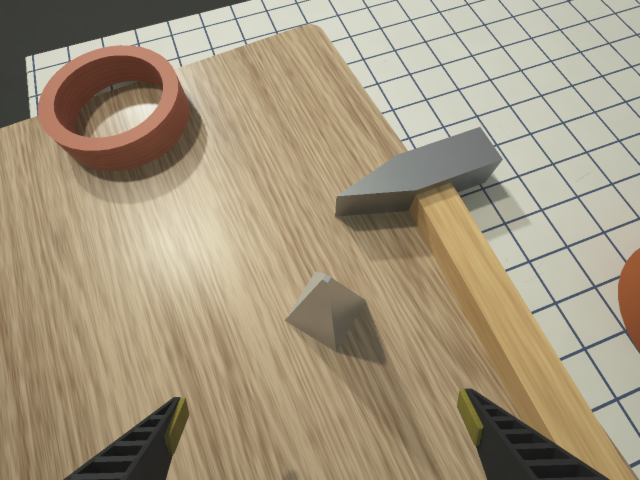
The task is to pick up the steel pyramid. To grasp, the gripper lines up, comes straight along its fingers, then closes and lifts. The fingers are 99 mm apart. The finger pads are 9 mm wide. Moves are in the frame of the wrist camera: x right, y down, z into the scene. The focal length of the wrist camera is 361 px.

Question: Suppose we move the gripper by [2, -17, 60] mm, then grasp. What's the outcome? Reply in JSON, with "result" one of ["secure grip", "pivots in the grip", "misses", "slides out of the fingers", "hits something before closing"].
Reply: {"result": "slides out of the fingers"}

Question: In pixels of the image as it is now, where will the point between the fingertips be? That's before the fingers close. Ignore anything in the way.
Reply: [325, 318]

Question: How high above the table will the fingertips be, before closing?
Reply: 25 mm

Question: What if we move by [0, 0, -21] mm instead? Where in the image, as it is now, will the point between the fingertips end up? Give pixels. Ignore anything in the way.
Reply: [323, 431]

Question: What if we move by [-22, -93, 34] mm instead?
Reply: [275, 167]

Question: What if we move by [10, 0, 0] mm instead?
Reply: [349, 401]

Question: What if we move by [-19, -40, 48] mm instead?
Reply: [283, 278]
